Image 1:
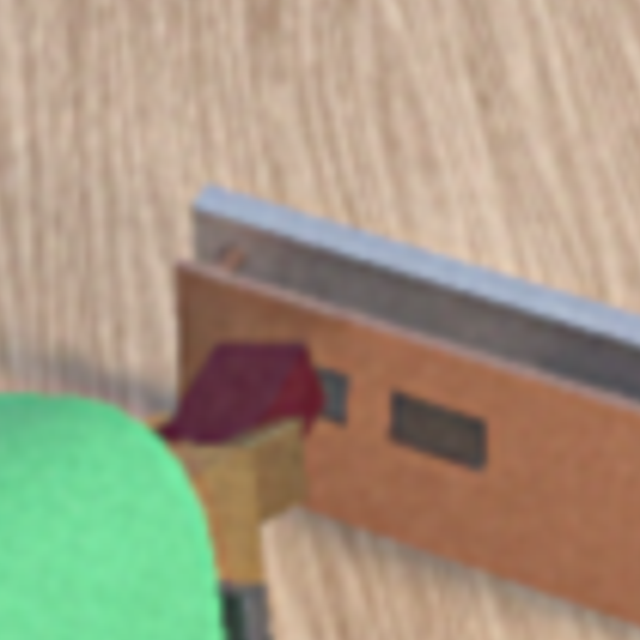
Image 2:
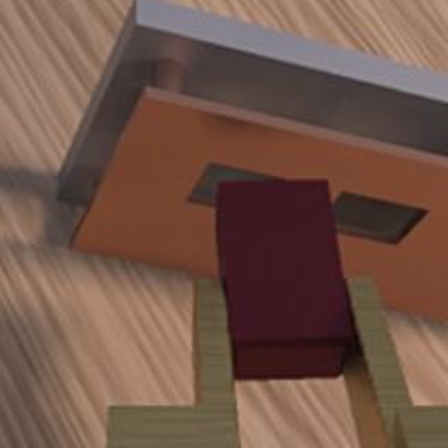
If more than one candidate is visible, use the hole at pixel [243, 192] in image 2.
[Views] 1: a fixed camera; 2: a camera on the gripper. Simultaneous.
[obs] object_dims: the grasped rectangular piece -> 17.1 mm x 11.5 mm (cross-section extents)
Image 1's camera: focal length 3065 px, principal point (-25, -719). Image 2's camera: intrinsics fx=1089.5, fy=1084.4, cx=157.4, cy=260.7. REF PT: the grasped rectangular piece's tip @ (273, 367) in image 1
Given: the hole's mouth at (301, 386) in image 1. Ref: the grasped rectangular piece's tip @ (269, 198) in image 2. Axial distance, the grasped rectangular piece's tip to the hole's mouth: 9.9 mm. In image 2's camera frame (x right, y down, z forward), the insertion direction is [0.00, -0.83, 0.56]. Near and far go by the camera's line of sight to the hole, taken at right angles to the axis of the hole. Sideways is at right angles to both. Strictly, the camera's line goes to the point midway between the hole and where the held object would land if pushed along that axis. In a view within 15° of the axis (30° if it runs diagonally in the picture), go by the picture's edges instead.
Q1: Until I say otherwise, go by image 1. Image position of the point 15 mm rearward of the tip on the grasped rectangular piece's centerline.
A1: (239, 424)
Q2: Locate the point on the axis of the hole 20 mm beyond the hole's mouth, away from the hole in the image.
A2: (255, 462)
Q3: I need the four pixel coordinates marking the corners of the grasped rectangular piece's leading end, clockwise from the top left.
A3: (225, 343), (305, 343), (322, 392), (242, 391)
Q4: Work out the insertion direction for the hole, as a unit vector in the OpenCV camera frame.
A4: [0.47, -0.34, 0.81]
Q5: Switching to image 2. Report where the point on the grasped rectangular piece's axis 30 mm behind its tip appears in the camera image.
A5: (288, 363)
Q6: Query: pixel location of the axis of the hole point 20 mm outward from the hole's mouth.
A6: (249, 289)
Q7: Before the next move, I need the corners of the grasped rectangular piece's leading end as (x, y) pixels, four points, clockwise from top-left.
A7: (223, 181), (320, 178), (313, 215), (220, 218)
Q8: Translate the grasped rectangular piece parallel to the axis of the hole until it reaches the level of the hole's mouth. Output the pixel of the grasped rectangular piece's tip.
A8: (265, 150)
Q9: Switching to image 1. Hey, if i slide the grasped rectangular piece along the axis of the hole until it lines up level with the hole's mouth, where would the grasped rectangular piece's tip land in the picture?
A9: (296, 331)
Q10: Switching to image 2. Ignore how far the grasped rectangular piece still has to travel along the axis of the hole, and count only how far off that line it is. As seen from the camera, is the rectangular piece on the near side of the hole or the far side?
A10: near
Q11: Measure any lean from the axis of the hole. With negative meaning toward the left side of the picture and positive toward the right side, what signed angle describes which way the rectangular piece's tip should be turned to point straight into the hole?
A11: +2°
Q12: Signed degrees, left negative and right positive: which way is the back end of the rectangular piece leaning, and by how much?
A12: +2°
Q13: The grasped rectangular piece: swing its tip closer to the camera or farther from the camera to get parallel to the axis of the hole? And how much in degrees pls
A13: closer, 1°
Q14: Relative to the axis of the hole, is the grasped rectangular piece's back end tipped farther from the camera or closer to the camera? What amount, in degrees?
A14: closer, 1°
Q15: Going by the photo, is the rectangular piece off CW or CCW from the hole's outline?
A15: It's off 19° CCW.
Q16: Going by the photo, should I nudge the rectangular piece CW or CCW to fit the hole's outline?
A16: Nudge it 19° CW.
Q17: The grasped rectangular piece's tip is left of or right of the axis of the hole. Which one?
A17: right
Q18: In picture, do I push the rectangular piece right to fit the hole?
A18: No
